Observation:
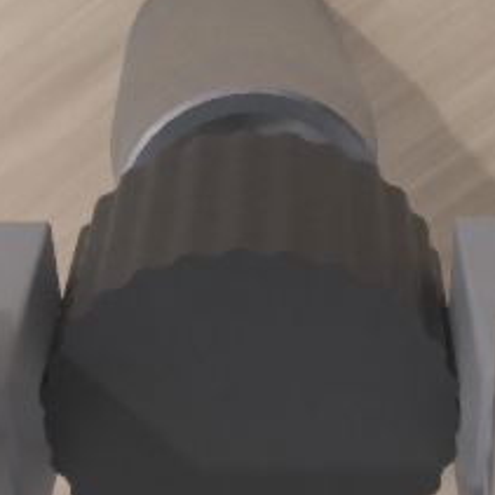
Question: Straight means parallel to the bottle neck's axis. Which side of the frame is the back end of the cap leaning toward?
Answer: Left
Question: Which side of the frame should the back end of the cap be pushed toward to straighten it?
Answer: Right
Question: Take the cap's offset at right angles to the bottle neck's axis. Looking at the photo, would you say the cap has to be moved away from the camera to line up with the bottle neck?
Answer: Yes
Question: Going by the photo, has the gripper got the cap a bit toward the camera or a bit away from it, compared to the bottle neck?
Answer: A bit toward the camera, 2.3 mm.
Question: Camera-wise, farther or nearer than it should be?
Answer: Nearer
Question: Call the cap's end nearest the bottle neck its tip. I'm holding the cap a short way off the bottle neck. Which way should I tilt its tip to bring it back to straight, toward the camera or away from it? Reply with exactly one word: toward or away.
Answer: away
